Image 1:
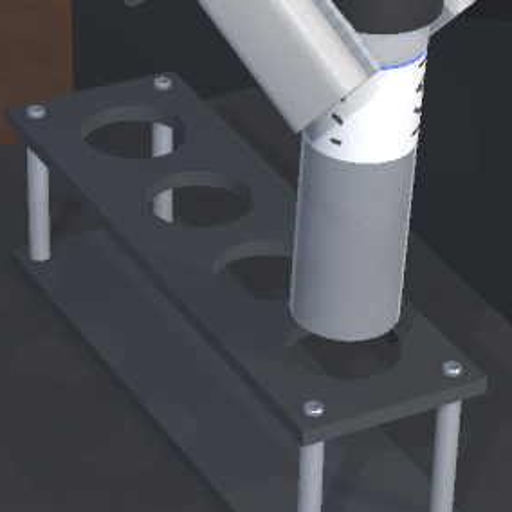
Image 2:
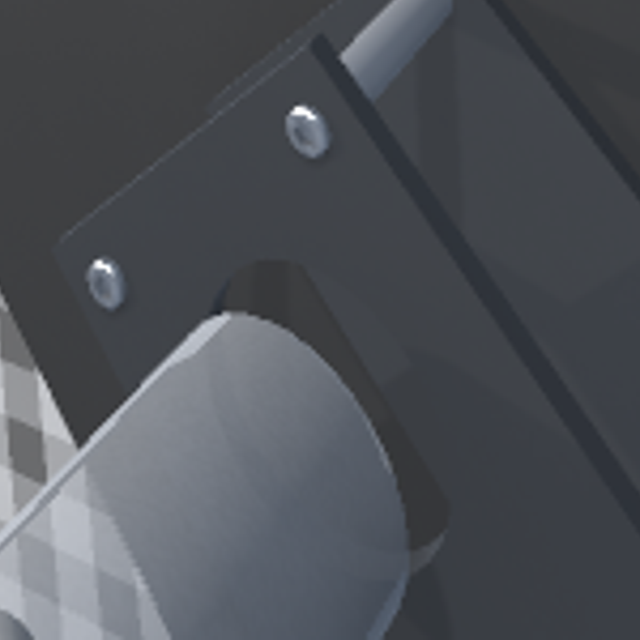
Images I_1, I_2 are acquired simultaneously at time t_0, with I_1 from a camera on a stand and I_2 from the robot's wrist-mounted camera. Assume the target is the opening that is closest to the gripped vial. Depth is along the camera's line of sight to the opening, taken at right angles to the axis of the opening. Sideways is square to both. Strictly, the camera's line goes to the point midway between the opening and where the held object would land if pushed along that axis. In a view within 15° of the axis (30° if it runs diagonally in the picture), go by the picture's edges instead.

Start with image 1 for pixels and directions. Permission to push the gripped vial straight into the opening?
Yes. It's lined up and straight, so push it straight in.
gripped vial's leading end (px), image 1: [344, 312]
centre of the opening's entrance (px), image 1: [344, 346]
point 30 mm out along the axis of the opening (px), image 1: [350, 226]
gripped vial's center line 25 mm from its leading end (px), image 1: [353, 212]
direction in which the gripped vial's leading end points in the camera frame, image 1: [-0.09, 0.78, 0.62]
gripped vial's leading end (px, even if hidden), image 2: [287, 464]
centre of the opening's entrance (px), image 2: [320, 413]
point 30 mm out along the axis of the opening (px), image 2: [182, 625]
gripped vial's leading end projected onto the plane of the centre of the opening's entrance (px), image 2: [323, 409]
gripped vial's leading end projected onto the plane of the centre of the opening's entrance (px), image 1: [342, 347]
